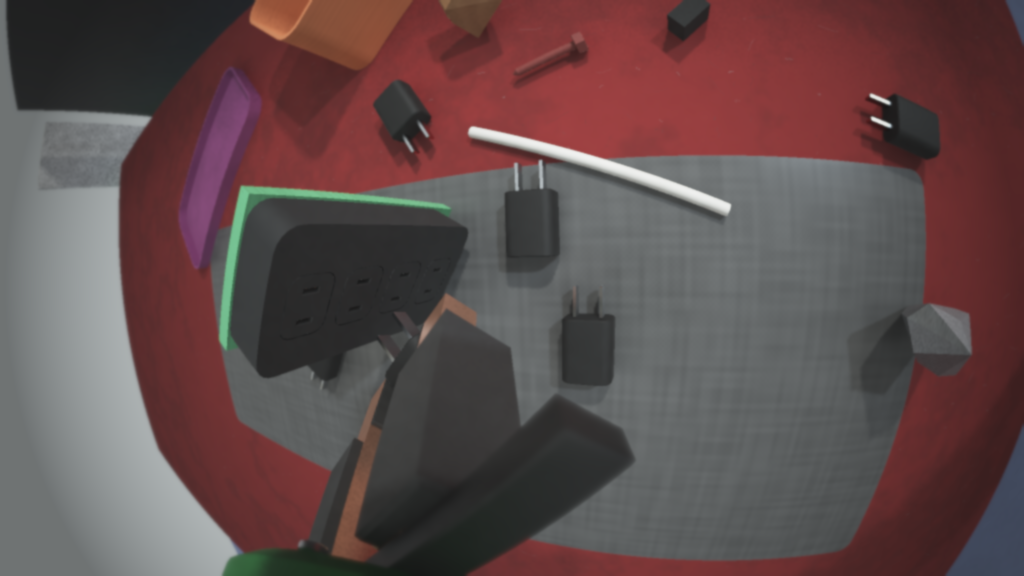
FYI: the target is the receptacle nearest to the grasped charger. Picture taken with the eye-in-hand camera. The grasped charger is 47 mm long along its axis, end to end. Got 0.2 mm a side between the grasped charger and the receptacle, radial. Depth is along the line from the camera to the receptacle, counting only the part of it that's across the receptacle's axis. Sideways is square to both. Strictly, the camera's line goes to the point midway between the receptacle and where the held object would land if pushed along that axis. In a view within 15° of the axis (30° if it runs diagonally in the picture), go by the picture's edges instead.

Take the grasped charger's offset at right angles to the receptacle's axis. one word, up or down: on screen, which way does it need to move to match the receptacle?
up

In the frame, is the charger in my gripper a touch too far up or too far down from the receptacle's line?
down

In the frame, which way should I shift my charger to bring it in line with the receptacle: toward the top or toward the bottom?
top

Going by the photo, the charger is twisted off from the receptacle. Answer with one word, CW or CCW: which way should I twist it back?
CCW

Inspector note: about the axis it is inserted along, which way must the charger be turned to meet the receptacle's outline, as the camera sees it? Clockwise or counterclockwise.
counterclockwise

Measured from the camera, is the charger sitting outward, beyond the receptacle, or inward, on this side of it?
Outward

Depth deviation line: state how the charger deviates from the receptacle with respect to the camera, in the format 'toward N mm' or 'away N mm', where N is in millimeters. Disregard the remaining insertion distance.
away 2.3 mm

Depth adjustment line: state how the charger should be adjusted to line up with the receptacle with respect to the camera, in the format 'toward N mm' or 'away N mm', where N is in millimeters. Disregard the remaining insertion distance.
toward 2.3 mm

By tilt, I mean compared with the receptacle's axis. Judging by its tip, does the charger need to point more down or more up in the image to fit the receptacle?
down

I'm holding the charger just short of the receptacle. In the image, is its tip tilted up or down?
Up
